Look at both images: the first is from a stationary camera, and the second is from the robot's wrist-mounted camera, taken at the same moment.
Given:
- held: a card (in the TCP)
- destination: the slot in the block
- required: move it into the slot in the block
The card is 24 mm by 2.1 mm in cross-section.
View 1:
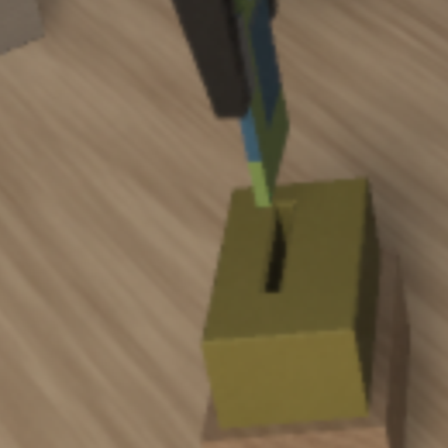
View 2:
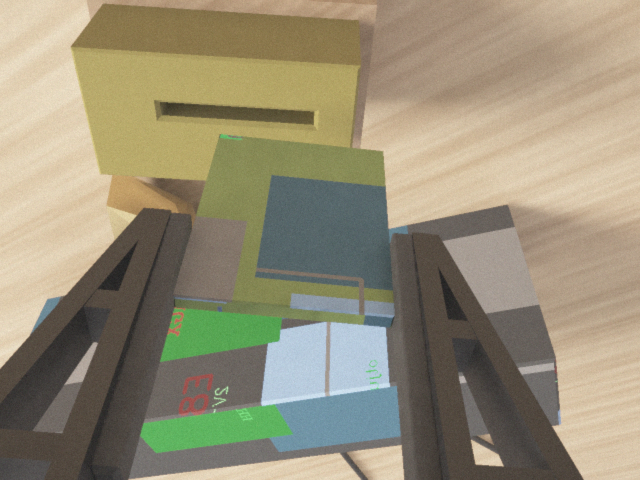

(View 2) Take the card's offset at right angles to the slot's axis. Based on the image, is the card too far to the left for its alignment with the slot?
No

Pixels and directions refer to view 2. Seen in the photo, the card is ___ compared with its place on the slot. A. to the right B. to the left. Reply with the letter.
A

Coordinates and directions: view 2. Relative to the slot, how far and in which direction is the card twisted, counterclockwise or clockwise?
It's twisted 2.5° clockwise.

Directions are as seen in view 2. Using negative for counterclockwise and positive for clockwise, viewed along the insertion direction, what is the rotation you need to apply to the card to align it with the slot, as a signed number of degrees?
-2.5°

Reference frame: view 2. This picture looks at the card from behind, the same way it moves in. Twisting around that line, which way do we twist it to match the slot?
Counterclockwise.
